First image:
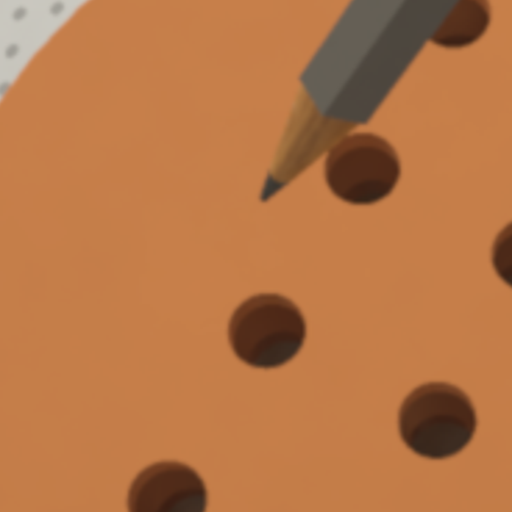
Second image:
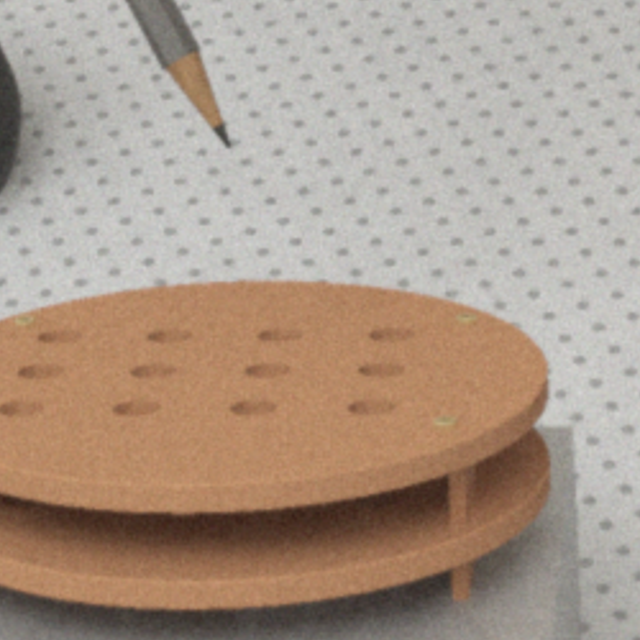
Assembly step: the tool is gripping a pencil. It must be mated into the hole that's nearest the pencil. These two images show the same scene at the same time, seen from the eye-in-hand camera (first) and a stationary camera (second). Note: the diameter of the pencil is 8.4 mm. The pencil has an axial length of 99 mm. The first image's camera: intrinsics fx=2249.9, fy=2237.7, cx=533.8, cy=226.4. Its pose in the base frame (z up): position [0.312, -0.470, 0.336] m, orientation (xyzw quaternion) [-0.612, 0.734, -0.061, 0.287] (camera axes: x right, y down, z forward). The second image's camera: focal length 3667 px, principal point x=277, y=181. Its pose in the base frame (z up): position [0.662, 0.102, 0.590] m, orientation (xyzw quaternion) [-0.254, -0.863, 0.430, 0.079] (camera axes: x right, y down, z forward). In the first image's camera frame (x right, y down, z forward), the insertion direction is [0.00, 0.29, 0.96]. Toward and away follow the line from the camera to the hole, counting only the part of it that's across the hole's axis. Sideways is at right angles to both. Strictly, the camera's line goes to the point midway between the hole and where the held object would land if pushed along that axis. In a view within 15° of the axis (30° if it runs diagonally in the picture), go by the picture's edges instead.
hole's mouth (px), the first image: x=266, y=330
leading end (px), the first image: x=263, y=198
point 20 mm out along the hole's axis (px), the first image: x=245, y=285
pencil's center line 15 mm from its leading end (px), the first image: x=325, y=111
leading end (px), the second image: x=229, y=147
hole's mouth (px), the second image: x=253, y=407
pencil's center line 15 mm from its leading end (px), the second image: x=192, y=78
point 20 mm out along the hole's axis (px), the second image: x=249, y=307
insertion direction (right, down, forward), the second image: [0.04, 0.96, 0.26]
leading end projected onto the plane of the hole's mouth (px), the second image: x=241, y=400
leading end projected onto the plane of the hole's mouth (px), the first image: x=313, y=326
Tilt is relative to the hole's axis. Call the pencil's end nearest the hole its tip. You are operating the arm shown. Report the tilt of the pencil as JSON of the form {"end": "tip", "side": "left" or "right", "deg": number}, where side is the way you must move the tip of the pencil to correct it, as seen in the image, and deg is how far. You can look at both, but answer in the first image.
{"end": "tip", "side": "right", "deg": 32}
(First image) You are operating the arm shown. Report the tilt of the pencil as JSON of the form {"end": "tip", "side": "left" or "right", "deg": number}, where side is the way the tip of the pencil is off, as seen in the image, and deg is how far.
{"end": "tip", "side": "left", "deg": 32}
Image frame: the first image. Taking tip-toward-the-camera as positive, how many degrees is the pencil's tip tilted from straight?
5 degrees
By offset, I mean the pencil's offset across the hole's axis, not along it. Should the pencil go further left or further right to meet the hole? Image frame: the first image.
left
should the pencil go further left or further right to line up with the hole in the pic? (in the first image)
further left
